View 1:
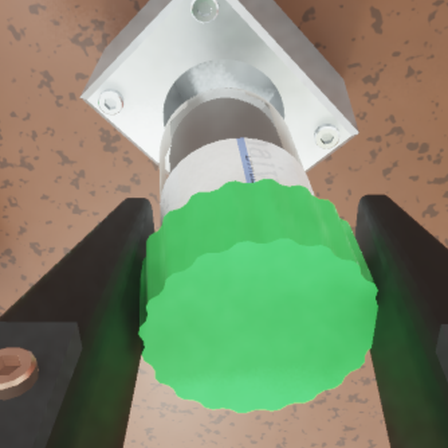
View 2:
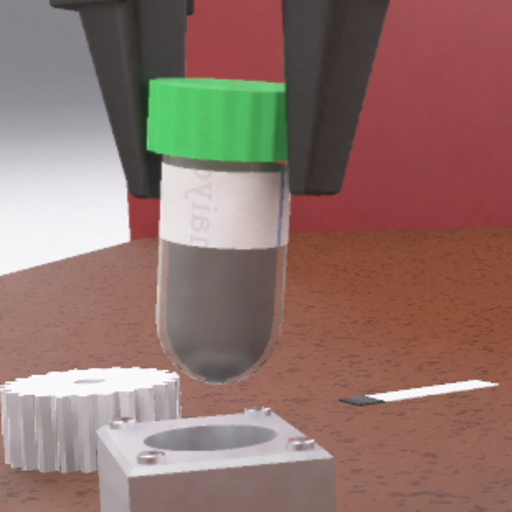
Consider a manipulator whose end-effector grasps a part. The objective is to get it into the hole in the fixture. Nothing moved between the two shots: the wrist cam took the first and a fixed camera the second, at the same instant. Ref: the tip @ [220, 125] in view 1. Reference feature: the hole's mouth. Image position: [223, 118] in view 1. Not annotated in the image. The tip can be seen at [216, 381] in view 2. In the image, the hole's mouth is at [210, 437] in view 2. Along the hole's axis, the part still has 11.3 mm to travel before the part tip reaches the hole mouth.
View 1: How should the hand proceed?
Tilt the part's rear end 7.4° to the left, pivoting on its tip. Shift the part 3.8 mm further from the camera. Then slide it straight in.
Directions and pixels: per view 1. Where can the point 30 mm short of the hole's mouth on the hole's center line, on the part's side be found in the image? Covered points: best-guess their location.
[217, 187]
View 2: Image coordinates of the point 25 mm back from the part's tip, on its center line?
[222, 264]
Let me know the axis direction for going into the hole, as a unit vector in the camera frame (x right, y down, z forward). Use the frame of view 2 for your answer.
[0.05, 0.99, 0.15]
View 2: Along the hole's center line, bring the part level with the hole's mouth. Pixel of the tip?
[219, 434]
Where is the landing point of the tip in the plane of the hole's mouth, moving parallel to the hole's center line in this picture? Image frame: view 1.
[222, 103]
